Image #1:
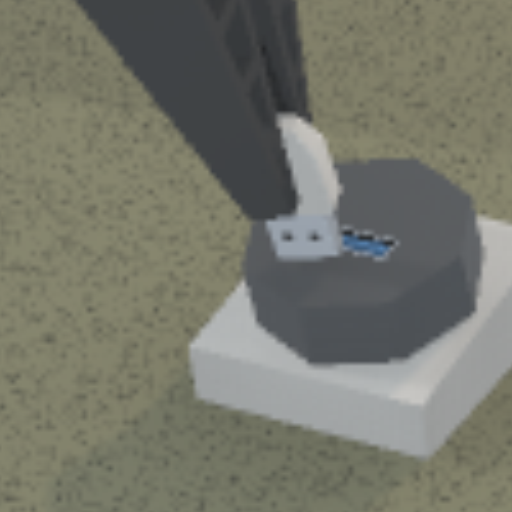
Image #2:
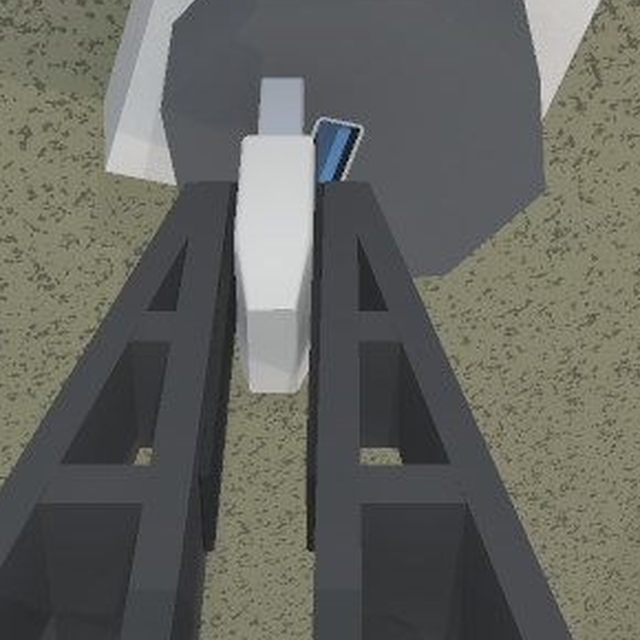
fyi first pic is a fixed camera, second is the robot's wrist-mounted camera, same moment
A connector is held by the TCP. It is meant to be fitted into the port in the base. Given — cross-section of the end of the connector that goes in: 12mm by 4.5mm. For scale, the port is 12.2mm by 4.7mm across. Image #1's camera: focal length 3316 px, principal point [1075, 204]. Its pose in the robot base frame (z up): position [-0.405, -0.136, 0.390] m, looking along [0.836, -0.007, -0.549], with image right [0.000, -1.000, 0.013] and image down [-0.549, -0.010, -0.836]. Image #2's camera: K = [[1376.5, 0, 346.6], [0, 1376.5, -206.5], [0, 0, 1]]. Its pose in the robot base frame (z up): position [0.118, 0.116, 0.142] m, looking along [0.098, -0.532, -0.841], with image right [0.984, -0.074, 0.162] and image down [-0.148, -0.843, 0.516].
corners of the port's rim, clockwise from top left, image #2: [321, 119], [361, 128], [330, 204], [291, 196]
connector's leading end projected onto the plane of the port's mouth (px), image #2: [283, 108]
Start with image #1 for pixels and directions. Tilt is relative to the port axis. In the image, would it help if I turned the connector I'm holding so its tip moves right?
No
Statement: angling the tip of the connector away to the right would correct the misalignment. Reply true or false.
false
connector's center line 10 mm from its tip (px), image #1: [298, 211]
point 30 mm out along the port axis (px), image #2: [328, 389]
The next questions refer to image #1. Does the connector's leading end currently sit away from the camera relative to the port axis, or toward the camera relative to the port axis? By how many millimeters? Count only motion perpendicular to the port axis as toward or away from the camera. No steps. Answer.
toward, 1 mm
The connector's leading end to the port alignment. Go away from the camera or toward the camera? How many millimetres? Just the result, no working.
away, 1 mm
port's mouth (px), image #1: [361, 243]
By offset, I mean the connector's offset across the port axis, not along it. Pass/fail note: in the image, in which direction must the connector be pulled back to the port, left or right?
Right
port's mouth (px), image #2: [326, 162]
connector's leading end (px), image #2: [283, 121]
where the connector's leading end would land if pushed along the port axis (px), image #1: [313, 258]
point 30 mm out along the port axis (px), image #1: [331, 123]
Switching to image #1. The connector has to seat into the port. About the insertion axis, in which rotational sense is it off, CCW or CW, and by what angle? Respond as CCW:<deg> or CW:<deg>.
CCW:17
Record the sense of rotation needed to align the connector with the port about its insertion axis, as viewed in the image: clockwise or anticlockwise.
clockwise
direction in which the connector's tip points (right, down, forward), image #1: [0.10, 0.74, 0.66]
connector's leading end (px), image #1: [311, 250]
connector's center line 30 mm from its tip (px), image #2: [273, 335]
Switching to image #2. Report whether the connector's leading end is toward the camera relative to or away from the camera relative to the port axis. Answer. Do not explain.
toward
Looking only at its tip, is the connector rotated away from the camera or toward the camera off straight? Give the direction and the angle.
Away from the camera, 3°
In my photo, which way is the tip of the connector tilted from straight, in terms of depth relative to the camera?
Away from the camera
